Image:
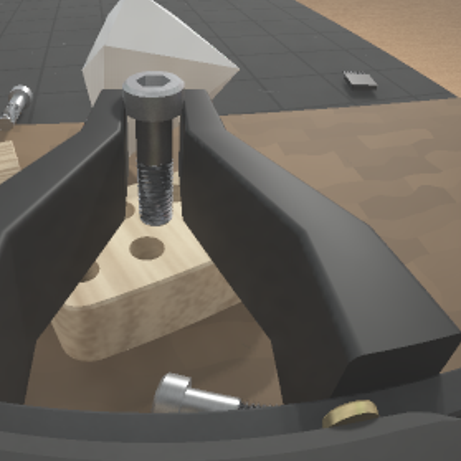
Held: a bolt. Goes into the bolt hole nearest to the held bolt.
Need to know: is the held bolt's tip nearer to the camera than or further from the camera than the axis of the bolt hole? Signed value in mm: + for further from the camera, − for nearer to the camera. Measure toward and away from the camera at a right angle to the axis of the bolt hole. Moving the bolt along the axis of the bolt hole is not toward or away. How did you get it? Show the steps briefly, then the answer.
Leading end at (155, 216), bolt hole at (146, 248)
Gap along the axis ≈ 13.7 mm
Pushed straight in, it lands at (156, 258)
Its miss has a component of 10.6 px nearer to the camera
Scale that way ≈ 2.66 px/mm
Offset = 10.6 / 2.66 = 4.0 mm
Final answer: -4.0
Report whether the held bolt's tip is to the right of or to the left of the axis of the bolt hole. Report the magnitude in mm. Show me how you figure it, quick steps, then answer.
Leading end at (155, 216), bolt hole at (146, 248)
Gap along the axis ≈ 13.7 mm
Pushed straight in, it lands at (156, 258)
Its miss has a component of 9.5 px to the right
Scale that way ≈ 3.98 px/mm
Offset = 9.5 / 3.98 = 2.4 mm
Final answer: Right, 2.4 mm
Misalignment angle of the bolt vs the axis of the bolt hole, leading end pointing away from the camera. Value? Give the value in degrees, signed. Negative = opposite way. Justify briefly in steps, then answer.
Leading end at (155, 216)
30 mm back along its center line: (153, 99)
If it were straight, that would be at (153, 99)
The difference has a component of 0.0 px nearer to the camera
At about 2.07 px/mm, that's 0.0 / 2.07 = 0.0 mm
Its back end leans asin(0.0 / 30) = 0° that way
Final answer: 0
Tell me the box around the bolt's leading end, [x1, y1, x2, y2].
[139, 206, 172, 227]
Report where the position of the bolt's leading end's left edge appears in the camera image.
(139, 217)
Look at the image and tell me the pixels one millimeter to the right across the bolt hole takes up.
3.9
